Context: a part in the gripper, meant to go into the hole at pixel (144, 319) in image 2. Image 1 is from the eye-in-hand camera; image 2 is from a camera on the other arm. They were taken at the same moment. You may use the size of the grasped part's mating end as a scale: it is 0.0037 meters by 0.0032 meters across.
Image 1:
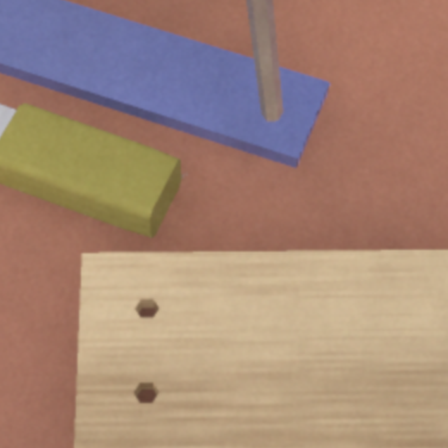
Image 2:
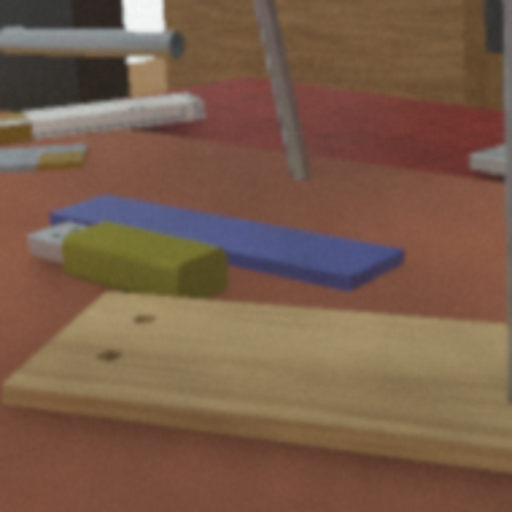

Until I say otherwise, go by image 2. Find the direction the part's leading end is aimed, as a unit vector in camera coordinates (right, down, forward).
[0.25, 0.95, 0.19]
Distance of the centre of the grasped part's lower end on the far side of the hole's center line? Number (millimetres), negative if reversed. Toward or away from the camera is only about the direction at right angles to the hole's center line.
+18.7
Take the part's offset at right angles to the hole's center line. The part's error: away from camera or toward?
Away from the camera.
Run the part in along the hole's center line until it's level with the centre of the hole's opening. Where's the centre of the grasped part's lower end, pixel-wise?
[306, 277]
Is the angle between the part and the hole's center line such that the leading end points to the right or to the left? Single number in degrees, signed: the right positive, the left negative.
+9
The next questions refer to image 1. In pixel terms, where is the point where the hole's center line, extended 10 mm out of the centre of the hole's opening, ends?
[143, 280]
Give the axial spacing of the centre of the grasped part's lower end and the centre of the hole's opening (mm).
18.9 mm
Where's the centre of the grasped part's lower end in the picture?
[272, 113]
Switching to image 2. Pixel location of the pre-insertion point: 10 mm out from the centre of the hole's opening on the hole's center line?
[140, 263]
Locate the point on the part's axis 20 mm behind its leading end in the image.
[279, 72]
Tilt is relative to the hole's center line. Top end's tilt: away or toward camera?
toward
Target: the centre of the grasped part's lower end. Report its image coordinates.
[302, 178]
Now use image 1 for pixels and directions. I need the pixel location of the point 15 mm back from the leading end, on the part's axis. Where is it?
[265, 56]
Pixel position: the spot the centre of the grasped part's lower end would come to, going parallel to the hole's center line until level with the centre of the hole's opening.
[265, 181]
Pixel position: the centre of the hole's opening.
[147, 308]
